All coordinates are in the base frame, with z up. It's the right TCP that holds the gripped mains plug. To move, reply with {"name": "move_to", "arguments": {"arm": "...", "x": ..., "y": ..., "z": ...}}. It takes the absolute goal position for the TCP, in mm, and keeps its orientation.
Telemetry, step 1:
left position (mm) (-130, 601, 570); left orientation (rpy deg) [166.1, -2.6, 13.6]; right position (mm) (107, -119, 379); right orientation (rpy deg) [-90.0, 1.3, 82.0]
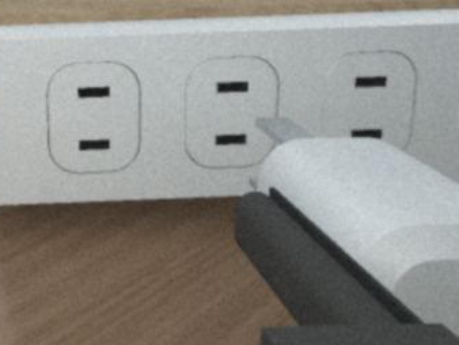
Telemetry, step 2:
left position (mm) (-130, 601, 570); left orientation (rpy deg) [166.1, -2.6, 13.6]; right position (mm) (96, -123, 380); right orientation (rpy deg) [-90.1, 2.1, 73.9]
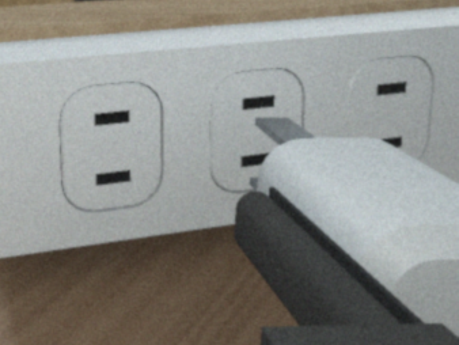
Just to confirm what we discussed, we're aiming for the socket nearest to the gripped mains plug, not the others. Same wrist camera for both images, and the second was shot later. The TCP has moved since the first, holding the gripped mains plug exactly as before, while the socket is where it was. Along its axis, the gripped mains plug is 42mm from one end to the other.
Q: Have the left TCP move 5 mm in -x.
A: {"name": "move_to", "arguments": {"arm": "left", "x": -135, "y": 601, "z": 570}}
